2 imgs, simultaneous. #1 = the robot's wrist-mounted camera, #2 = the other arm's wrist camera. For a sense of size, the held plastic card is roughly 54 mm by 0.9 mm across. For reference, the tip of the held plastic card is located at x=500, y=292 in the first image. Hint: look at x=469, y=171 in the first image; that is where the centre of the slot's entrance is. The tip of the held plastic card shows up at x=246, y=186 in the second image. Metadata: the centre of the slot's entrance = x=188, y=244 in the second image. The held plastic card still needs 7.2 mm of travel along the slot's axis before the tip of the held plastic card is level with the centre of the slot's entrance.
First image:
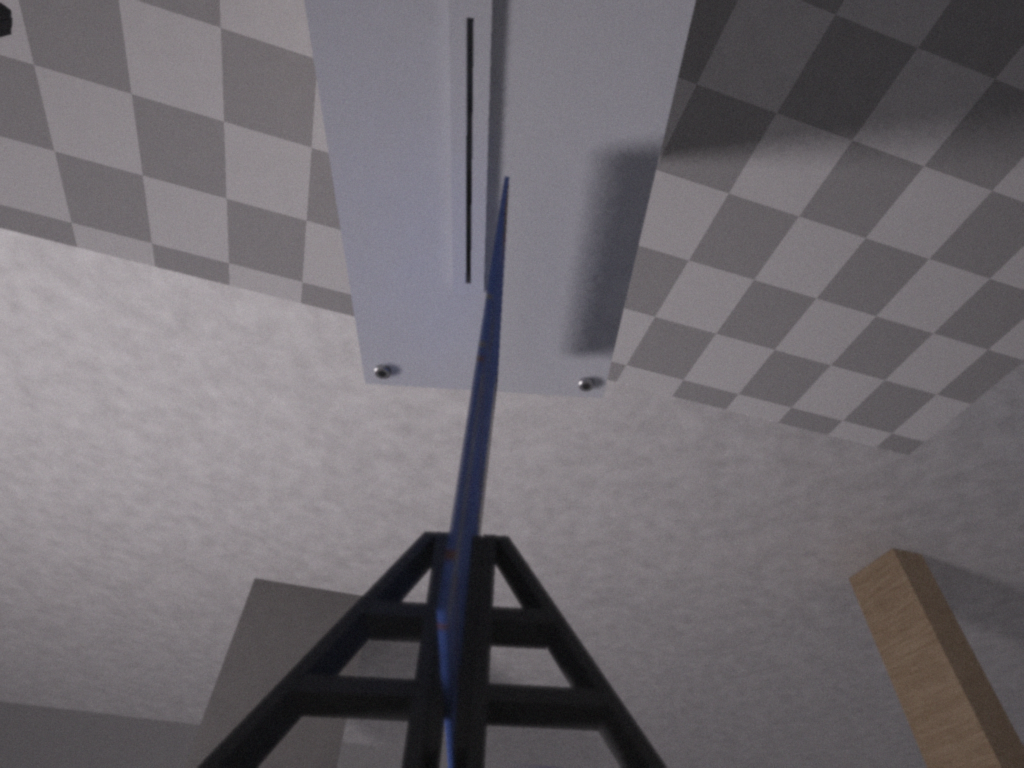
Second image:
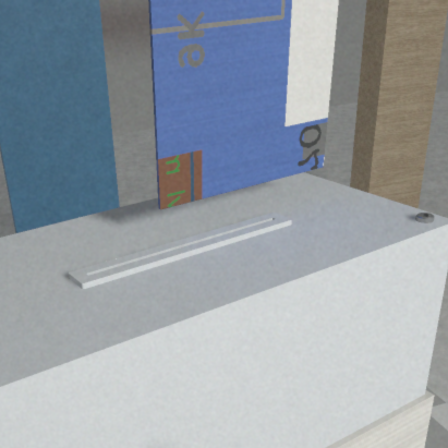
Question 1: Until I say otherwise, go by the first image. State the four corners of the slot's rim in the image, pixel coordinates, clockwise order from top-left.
x=466, y=24, x=473, y=25, x=470, y=279, x=465, y=279
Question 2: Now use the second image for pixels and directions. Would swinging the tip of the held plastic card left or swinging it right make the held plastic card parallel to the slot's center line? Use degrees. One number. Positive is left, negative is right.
-1
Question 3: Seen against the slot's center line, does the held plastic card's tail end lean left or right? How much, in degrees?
1 degree right
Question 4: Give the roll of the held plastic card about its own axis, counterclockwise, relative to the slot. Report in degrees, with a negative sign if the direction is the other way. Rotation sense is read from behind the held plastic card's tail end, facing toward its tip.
0
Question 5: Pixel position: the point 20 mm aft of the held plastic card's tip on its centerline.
x=248, y=108
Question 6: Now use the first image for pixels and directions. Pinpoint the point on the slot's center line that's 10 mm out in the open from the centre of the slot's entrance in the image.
x=464, y=193
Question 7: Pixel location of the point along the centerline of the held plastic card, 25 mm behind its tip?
x=491, y=367
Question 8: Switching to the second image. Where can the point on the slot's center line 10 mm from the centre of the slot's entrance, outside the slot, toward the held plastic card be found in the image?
x=186, y=204
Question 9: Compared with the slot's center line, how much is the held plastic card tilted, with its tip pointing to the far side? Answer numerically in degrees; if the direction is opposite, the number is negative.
1
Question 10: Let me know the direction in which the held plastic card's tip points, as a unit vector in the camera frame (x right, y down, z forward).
[0.03, 0.85, 0.53]
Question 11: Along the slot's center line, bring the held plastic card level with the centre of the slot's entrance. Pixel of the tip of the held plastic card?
x=246, y=213
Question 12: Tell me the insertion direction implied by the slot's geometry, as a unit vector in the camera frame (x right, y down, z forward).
[0.04, 0.86, 0.51]
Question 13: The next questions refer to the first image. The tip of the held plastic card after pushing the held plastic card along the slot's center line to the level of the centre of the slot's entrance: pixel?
x=502, y=274
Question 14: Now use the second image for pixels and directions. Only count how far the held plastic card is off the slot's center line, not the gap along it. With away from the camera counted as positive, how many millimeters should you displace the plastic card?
-21 mm
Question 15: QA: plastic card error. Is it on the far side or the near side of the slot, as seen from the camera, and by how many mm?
Far side, 21 mm
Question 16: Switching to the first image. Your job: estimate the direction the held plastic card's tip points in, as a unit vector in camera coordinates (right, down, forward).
[0.06, -0.69, 0.72]
